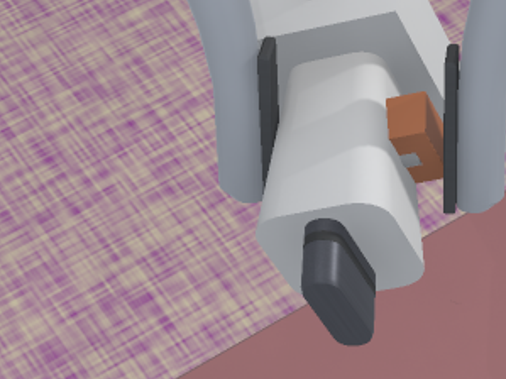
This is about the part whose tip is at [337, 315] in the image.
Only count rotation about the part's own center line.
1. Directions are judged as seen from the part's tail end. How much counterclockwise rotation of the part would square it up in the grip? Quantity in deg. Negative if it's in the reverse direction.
+17
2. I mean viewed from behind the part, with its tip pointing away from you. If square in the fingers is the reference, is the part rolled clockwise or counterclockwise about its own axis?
clockwise
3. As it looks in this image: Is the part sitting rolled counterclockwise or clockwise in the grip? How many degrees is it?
counterclockwise, 17°
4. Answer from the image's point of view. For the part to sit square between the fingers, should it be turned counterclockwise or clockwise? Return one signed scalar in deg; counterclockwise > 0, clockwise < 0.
-17
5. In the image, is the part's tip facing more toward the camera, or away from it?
toward
